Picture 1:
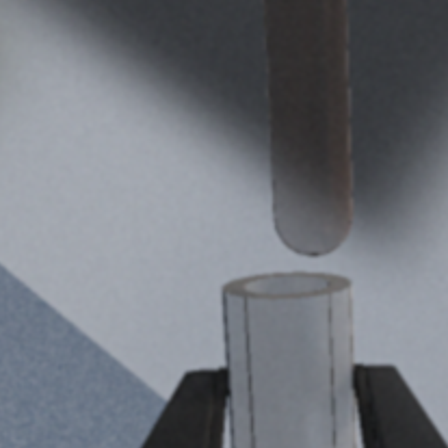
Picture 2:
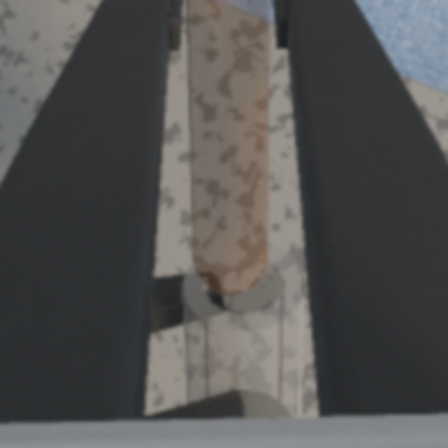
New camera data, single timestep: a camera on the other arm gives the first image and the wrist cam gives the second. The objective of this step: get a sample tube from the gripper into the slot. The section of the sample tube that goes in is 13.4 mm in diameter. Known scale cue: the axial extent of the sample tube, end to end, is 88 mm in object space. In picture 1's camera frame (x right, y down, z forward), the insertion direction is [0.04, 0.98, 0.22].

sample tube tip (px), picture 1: (314, 255)
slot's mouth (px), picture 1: (286, 284)
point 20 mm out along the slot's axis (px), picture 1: (281, 169)
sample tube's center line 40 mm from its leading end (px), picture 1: (305, 11)
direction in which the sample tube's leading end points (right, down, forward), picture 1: [0.04, 0.98, 0.22]
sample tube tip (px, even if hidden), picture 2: (230, 281)
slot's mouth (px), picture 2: (243, 283)
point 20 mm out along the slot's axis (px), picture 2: (243, 198)
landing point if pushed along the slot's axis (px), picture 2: (230, 305)
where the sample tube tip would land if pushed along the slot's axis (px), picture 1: (315, 287)
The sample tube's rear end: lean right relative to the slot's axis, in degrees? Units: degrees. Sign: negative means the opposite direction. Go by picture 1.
0
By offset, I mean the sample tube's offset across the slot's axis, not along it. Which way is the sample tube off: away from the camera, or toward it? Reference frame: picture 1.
toward
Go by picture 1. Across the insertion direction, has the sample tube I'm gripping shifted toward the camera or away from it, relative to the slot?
It has shifted toward the camera.
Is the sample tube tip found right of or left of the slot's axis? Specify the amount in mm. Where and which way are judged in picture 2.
left, 2 mm
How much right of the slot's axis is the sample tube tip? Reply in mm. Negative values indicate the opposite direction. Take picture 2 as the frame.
-2
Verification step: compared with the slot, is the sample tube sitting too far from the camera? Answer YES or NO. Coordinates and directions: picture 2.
NO
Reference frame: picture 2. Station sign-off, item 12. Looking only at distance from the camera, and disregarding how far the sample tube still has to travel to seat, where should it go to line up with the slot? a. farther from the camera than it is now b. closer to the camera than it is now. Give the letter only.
a
